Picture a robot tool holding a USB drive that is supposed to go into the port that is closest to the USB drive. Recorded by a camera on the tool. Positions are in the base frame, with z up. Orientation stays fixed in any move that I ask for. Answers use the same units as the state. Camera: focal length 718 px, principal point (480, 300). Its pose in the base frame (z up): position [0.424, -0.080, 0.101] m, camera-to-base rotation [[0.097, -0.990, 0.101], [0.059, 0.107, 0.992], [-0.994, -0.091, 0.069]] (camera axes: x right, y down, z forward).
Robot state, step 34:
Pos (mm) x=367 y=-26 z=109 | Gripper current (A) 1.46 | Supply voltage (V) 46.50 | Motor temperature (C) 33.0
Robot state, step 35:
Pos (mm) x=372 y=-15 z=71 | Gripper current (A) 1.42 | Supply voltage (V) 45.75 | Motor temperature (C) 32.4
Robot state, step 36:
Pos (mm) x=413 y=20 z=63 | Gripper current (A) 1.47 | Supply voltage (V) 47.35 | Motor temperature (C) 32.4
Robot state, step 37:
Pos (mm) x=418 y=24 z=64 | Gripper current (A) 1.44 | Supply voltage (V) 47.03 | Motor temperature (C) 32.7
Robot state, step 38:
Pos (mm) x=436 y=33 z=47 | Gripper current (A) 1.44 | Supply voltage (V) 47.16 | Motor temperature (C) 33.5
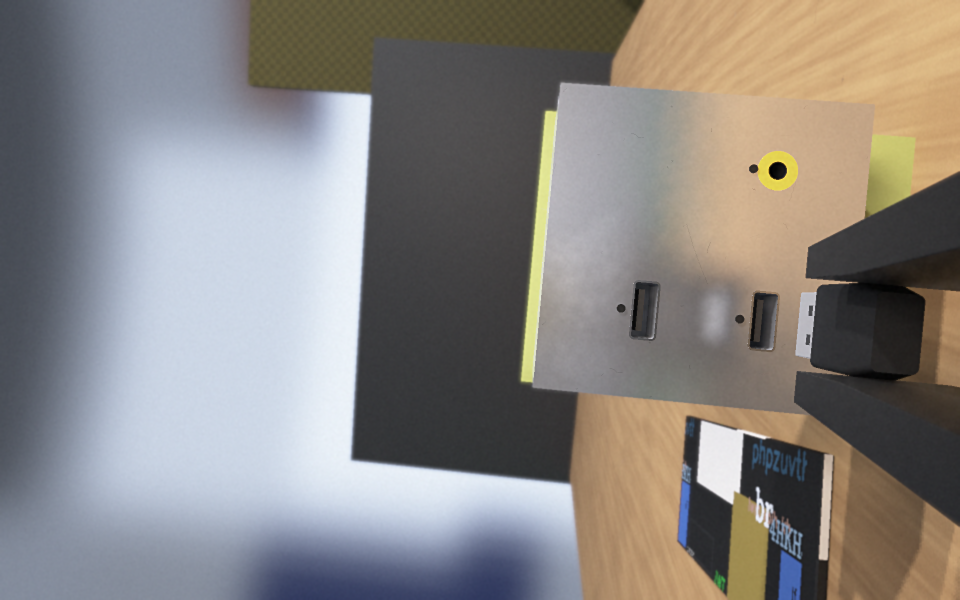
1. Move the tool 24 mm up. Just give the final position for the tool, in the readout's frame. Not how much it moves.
x=436 y=33 z=71

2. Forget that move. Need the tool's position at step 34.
x=367 y=-26 z=109
